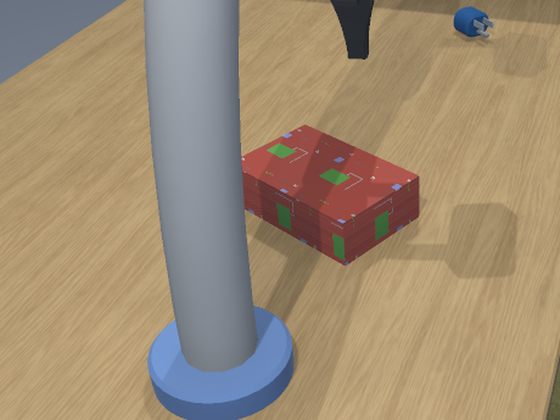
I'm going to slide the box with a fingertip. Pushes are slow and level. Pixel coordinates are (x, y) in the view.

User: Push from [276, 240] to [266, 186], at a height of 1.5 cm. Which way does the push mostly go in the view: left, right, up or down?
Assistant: up

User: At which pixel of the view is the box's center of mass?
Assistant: [323, 190]

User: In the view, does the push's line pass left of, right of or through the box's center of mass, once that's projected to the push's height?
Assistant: Left of it

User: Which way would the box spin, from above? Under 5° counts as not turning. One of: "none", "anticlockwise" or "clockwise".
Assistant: clockwise
